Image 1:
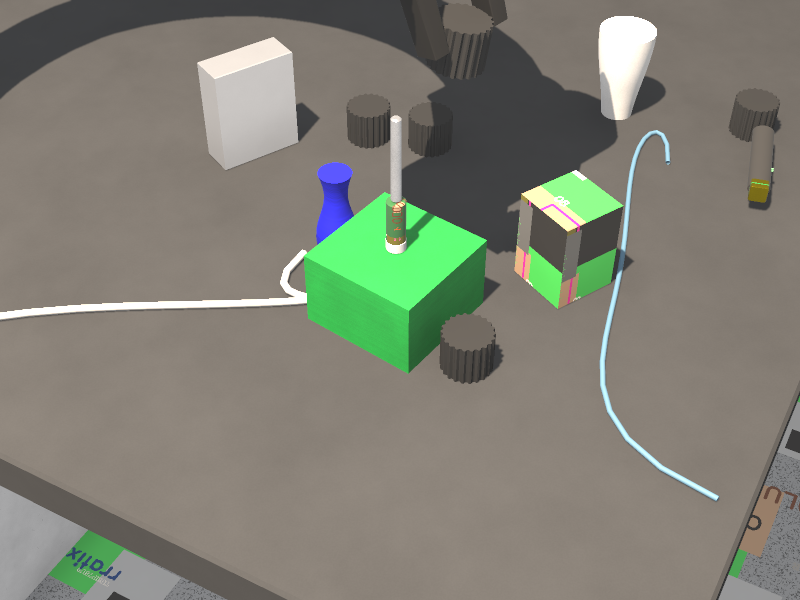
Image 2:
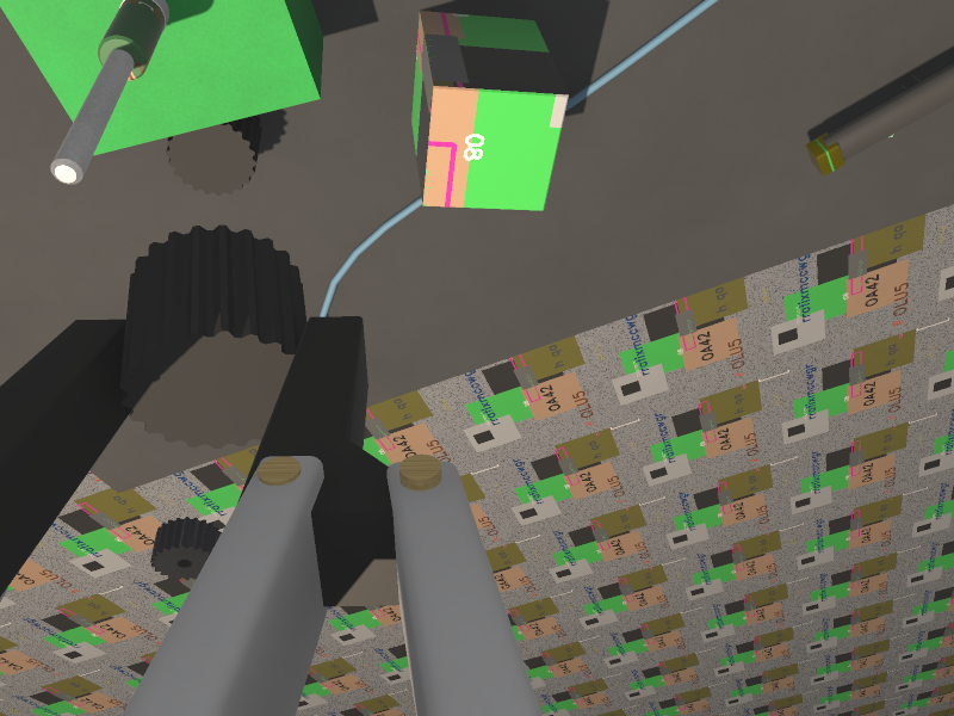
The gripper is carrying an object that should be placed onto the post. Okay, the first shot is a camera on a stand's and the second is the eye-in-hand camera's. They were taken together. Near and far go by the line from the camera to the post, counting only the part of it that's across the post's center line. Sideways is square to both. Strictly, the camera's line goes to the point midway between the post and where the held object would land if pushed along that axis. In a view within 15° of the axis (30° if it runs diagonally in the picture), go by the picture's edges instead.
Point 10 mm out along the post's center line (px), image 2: [50, 204]
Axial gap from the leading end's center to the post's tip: 24 mm
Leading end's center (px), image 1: [455, 63]
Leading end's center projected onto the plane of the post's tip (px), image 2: [233, 213]
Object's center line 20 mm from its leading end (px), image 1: [462, 25]
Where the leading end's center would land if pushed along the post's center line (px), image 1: [453, 105]
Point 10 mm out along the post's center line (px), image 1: [396, 99]
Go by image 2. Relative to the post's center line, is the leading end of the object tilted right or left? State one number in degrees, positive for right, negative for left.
-8
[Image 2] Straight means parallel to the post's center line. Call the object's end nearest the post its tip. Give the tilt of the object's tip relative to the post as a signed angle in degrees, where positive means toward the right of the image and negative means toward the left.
-8°
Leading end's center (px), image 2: [219, 289]
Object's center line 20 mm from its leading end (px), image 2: [220, 376]
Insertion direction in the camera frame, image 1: [0.00, 0.74, 0.68]
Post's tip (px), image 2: [65, 174]
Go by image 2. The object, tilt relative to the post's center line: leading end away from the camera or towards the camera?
Towards
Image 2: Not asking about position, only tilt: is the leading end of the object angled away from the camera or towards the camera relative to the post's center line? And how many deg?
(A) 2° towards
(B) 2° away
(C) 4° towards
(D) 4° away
A
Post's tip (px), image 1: [396, 117]
